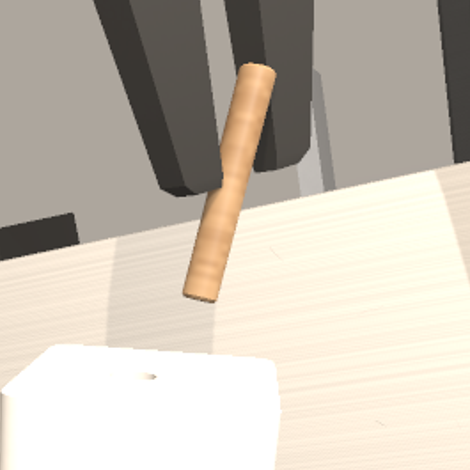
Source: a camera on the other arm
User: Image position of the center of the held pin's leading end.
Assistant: [198, 299]

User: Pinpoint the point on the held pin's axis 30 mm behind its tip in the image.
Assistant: [249, 104]

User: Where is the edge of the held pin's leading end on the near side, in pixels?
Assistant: [199, 299]

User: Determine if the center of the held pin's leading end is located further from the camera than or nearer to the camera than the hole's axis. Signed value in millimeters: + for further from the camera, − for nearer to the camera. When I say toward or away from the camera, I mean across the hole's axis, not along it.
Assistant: 33.3

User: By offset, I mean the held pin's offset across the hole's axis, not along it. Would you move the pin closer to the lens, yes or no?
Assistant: Yes

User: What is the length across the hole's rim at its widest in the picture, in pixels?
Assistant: 48 px

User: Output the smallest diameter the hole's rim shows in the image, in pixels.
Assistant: 9 px

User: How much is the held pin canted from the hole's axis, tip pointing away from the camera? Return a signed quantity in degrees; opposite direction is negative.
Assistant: -9

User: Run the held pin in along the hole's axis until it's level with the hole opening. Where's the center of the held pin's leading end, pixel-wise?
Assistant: [195, 338]

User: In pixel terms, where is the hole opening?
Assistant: [133, 375]

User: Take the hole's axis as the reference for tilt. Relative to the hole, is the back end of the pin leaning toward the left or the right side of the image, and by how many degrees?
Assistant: Toward the right side, 10 degrees

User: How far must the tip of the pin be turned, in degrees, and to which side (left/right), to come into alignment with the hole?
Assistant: 10 degrees, right

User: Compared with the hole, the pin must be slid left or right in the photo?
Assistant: Left

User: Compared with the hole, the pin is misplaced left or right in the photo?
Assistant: Right
